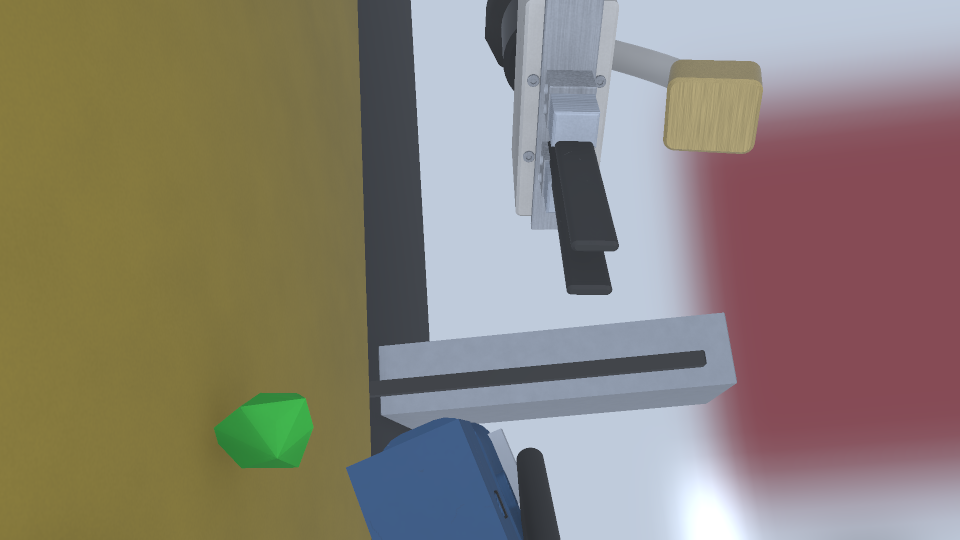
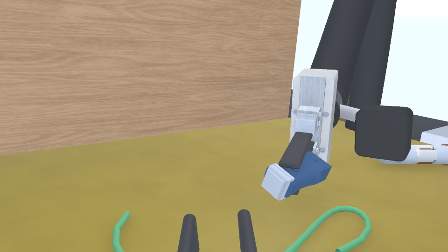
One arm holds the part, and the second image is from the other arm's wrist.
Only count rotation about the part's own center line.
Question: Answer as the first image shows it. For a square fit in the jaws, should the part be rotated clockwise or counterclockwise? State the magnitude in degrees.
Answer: 18° clockwise

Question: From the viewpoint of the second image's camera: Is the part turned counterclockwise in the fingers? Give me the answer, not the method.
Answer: No

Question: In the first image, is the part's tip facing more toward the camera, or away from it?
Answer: Away

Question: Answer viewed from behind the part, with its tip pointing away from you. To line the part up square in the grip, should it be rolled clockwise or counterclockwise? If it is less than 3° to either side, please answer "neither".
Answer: Clockwise

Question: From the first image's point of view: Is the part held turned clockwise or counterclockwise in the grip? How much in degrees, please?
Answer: 18° counterclockwise

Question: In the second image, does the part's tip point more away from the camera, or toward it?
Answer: Toward
